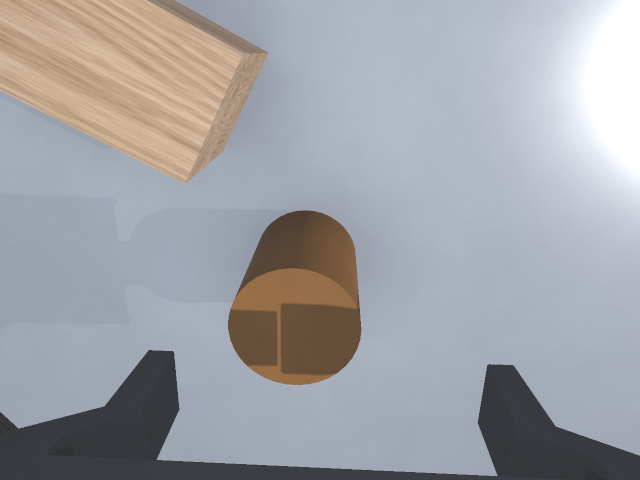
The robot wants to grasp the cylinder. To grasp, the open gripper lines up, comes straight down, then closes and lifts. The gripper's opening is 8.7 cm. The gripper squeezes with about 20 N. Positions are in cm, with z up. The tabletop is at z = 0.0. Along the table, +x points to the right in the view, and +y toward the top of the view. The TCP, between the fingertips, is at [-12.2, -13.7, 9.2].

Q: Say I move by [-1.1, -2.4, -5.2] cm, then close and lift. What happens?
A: A finger catches its edge, and pushes it aside.

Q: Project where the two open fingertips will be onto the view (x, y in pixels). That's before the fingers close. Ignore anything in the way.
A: [194, 351] and [411, 360]
